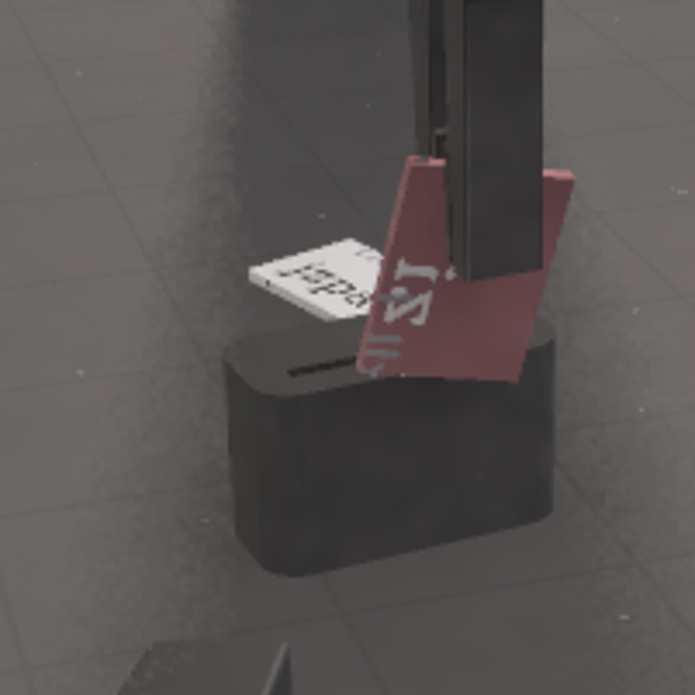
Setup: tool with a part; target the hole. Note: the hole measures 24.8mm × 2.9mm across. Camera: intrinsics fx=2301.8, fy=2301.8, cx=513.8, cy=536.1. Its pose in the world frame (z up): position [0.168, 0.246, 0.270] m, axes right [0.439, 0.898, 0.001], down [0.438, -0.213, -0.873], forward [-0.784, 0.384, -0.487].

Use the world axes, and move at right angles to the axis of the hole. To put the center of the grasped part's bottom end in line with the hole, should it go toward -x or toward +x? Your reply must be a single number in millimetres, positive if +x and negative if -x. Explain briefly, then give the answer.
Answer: Move to the right ≈ -9.7 mm, along [0.39, 0.92, 0.00]
Move further from the camera ≈ 13.0 mm, along [-0.92, 0.39, 0.00]
x: -9.7 × 0.39 + 13.0 × -0.92 = -15.7 mm
Answer: -15.7
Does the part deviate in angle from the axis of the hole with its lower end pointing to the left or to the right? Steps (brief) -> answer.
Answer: Lower end at (437, 375)
10 mm back along its center line: (454, 312)
If it were straight, that would be at (436, 309)
The difference has a component of 17.7 px to the right
At about 7.24 px/mm, that's 17.7 / 7.24 = 2.4 mm
Its rear end leans asin(2.4 / 10) = 14° that way, so its lower end points to the left
Answer: left
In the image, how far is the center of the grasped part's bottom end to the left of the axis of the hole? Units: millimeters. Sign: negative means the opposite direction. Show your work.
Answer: Lower end at (437, 375), hole at (368, 356)
Gap along the axis ≈ 2.9 mm
Pushed straight in, it lands at (437, 393)
Its miss has a component of 67.9 px to the right
Scale that way ≈ 6.98 px/mm
Offset = 67.9 / 6.98 = 9.7 mm
Answer: -9.7
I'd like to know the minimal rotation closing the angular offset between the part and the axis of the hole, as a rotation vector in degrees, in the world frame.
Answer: [12, -7, 0]
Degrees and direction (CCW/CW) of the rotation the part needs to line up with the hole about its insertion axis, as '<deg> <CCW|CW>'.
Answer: 5 CCW
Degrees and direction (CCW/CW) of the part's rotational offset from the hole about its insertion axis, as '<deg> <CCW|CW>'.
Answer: 5 CW
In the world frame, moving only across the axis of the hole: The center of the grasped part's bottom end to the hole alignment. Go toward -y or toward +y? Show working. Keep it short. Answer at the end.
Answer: Move to the right ≈ -9.7 mm, along [0.39, 0.92, 0.00]
Move further from the camera ≈ 13.0 mm, along [-0.92, 0.39, 0.00]
y: -9.7 × 0.92 + 13.0 × 0.39 = -3.9 mm
Answer: -y
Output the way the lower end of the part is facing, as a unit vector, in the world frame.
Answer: [-0.13, -0.21, -0.97]
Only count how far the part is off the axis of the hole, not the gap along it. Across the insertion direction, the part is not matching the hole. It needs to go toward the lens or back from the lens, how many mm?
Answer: Back from the lens, 13.0 mm.
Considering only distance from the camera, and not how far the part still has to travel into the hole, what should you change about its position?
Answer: Move it farther from the camera
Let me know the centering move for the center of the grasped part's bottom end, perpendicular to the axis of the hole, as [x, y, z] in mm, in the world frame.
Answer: [-15.8, -3.9, 0.0]
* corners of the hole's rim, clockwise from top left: (285, 368), (442, 337), (450, 344), (292, 376)
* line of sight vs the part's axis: 64°
